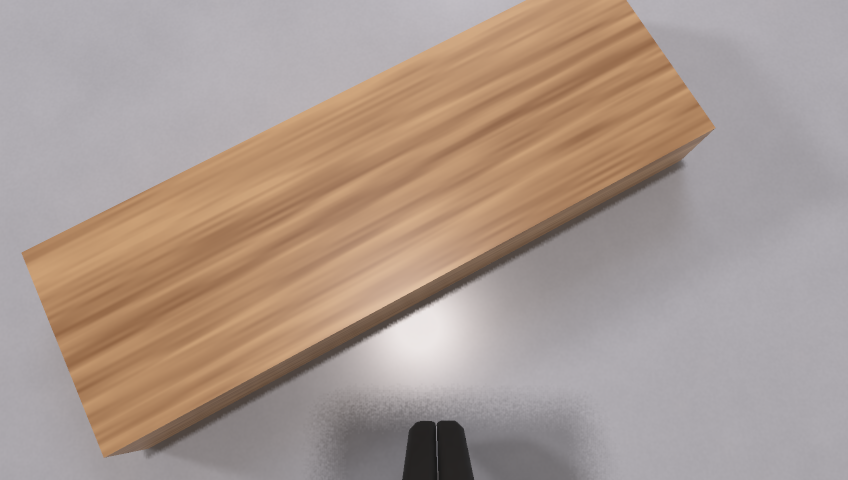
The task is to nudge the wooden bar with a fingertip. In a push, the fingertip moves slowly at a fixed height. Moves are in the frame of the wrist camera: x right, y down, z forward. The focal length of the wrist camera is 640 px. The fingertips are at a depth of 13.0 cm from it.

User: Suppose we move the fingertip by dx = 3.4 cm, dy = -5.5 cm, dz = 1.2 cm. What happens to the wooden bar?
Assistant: It slides, and turns counterclockwise by about 10° (seen from above).

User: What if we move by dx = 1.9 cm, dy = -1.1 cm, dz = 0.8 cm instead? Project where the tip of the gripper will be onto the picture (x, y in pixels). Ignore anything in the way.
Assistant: (524, 366)

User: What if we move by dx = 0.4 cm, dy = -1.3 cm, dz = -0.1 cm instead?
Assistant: (458, 362)

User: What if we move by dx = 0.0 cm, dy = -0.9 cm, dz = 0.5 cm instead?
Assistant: (434, 375)

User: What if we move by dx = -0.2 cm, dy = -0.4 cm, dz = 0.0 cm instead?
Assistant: (426, 408)
